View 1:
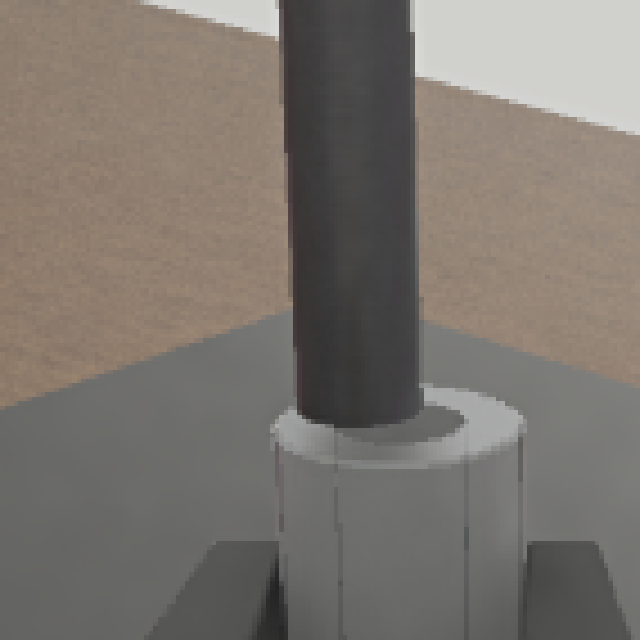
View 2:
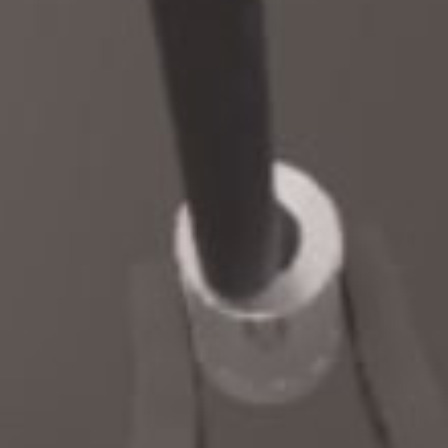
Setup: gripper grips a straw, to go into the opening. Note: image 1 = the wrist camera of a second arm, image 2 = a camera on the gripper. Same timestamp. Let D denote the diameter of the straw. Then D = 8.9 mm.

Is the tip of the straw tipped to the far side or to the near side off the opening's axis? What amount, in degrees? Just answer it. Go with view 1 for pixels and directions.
0.0°
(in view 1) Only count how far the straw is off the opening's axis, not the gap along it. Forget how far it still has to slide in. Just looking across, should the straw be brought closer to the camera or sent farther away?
farther away
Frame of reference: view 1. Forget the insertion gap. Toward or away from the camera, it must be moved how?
Away from the camera
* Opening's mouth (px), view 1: [399, 422]
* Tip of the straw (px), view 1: [360, 407]
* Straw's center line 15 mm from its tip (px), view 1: [352, 198]
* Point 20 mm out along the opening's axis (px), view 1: [391, 146]
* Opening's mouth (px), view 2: [258, 237]
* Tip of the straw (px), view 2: [238, 260]
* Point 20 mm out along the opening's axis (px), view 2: [252, 179]
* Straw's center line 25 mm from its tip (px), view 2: [229, 187]
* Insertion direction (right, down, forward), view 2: [-0.11, 0.31, 0.94]
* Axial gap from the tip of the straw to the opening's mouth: 2.0 mm
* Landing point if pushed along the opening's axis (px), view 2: [239, 265]
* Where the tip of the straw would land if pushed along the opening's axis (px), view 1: [361, 434]
